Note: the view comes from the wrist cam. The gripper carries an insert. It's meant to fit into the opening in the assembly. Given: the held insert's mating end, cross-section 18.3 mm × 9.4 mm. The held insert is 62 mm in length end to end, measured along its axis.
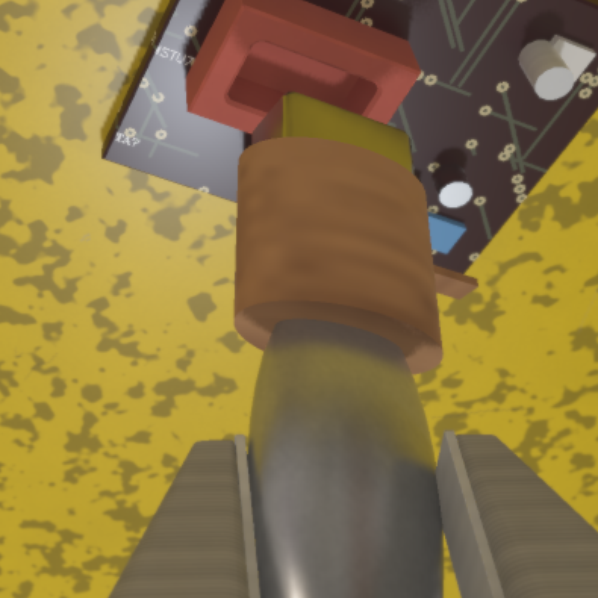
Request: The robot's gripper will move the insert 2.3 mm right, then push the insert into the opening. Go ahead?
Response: Not yet. That move goes the wrong way. Tilt the insert's tail end 9 degrees right and 15 degrees toward the camera, pivoting on its tip. Move the insert 2.3 mm left. Then slide it straight in.

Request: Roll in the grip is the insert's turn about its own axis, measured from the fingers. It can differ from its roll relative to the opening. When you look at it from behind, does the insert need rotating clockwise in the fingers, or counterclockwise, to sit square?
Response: counterclockwise

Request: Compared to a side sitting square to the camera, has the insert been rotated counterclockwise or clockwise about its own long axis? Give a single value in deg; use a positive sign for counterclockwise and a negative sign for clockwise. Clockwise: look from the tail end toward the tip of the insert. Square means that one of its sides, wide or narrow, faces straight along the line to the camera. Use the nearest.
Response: -33

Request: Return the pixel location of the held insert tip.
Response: [330, 131]

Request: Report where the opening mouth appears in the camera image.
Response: [303, 93]

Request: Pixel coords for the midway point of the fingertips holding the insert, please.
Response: [340, 460]

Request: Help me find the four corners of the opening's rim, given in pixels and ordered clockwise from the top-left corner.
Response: [256, 40], [381, 87], [346, 142], [225, 100]

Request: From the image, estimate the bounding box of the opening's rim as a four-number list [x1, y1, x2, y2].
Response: [225, 40, 381, 142]

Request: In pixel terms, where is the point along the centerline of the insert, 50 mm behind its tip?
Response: [347, 531]

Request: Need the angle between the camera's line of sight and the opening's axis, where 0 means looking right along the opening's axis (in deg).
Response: 33 degrees

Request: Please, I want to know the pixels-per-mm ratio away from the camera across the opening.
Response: 6.2

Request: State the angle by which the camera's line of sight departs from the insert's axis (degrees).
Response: 51 degrees

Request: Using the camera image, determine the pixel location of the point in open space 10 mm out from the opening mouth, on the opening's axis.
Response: [313, 135]

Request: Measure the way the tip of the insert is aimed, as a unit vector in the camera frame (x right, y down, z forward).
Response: [0.08, -0.81, 0.59]

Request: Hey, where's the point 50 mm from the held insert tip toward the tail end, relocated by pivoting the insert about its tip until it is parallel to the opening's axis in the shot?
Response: [416, 455]

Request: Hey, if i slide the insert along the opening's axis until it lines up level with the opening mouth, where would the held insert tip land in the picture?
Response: [319, 87]

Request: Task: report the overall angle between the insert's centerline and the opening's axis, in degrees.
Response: 18 degrees
